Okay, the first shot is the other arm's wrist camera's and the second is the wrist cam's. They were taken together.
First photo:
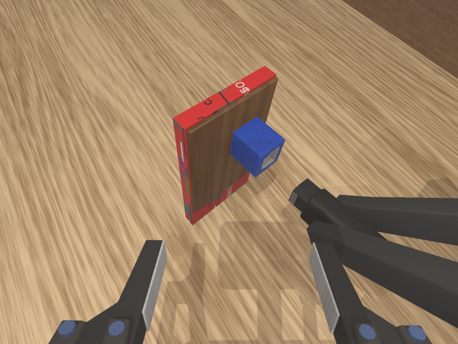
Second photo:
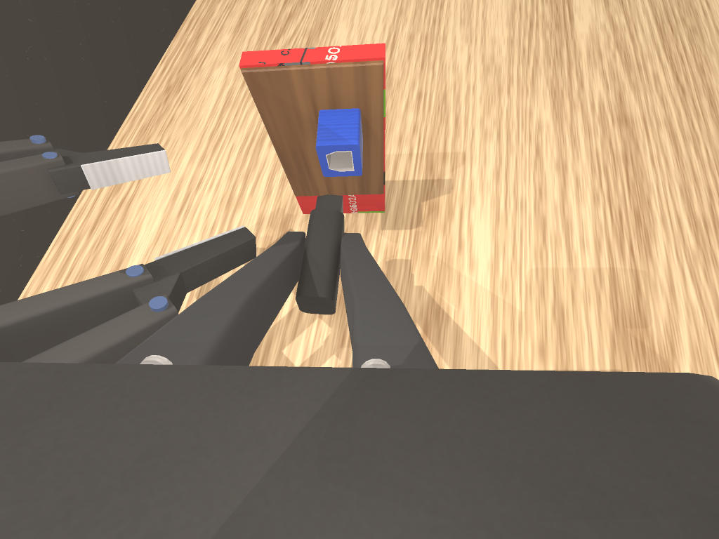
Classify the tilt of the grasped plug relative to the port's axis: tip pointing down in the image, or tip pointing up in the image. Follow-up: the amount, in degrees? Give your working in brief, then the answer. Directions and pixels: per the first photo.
Tip at (297, 190)
20 mm back along its center line: (325, 214)
If it were straight, that would be at (324, 215)
The difference has a component of 0.6 px up in the image
At about 1.85 px/mm, that's 0.6 / 1.85 = 0.3 mm
Its rear end leans asin(0.3 / 20) = 1° that way, so its tip points down in the image
So: 1 degree down
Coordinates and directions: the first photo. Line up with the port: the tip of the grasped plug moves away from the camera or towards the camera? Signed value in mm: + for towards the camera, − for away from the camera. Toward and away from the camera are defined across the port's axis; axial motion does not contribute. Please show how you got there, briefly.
The first photo: tip at (297, 190), port at (269, 159)
The second photo: tip at (330, 203), port at (340, 161)
Let g be the gap along the axis, d the offset away from the first photo's camera, and s the offset downward in the first photo
s ≈ 3.0 mm
In the first photo it looks 23.5 mm out along the axis: 0.96 g + 0.27 d = 23.5
In the second photo it looks -3.5 mm across the axis (right is positive): 0.68 d - 0.74 s = -3.5
Solving: g = 25.0 mm, d = -1.9 mm
So: -1.9
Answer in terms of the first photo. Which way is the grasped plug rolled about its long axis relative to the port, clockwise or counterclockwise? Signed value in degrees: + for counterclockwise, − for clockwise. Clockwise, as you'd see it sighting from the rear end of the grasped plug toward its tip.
-6
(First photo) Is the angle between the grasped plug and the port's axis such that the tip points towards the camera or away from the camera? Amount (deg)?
6 degrees away
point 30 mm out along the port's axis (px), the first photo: (307, 192)
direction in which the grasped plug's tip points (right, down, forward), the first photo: [-0.65, -0.62, 0.44]
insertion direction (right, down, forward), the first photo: [-0.67, -0.65, 0.35]
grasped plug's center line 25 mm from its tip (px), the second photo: (324, 248)
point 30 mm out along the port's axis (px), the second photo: (337, 212)
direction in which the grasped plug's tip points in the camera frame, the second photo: [0.07, -0.88, 0.46]
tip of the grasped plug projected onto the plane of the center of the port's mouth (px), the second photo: (333, 162)
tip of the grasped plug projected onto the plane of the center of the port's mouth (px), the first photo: (265, 162)
